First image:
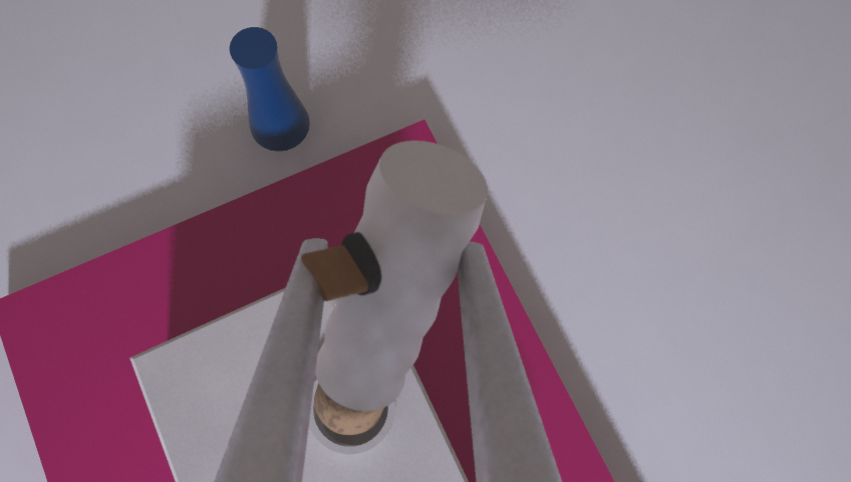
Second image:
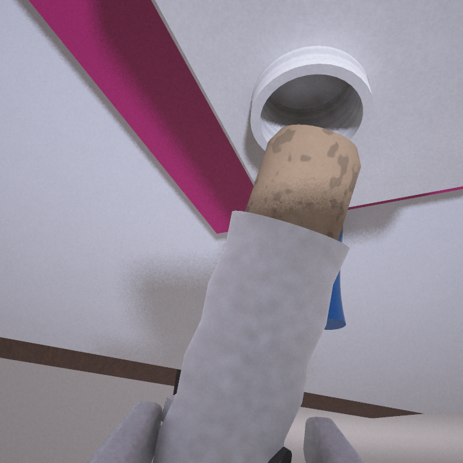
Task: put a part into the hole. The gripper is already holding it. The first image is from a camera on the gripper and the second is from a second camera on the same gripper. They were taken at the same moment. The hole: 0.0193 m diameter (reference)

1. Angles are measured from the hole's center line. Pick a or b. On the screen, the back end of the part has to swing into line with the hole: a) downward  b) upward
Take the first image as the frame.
a
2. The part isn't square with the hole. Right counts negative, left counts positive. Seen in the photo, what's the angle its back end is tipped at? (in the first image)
-14°
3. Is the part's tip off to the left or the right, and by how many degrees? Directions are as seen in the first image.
The left, 14°
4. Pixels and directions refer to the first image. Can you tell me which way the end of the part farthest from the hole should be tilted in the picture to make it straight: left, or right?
Left
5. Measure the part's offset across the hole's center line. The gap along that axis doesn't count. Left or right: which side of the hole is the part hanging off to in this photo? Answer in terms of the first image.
left
